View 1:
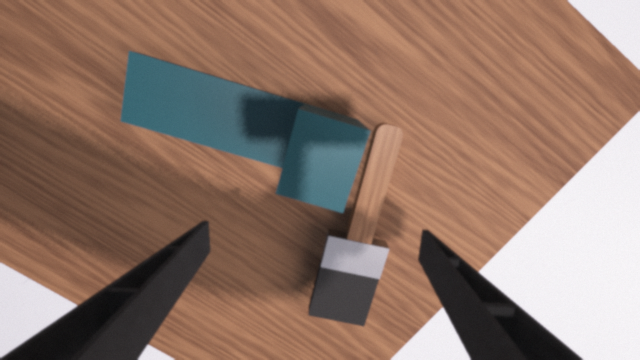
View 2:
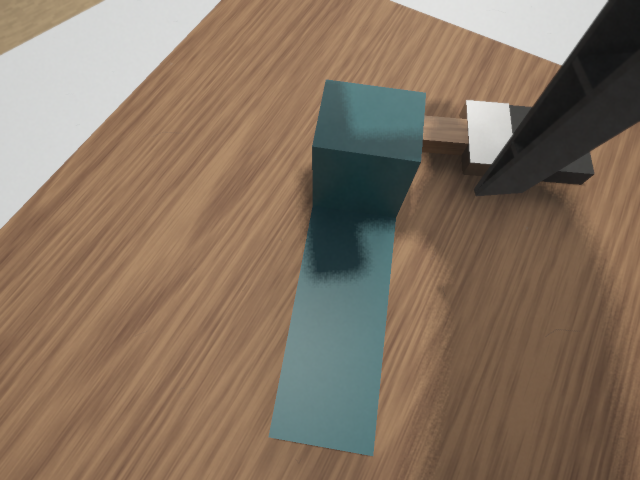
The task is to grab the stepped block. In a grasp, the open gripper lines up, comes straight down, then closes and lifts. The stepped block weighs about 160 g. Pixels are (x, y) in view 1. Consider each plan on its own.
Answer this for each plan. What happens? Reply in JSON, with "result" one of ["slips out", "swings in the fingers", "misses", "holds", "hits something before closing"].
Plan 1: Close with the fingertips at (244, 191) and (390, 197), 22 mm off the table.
{"result": "slips out"}
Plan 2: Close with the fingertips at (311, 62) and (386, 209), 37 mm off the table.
{"result": "slips out"}
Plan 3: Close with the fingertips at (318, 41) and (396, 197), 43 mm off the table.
{"result": "slips out"}
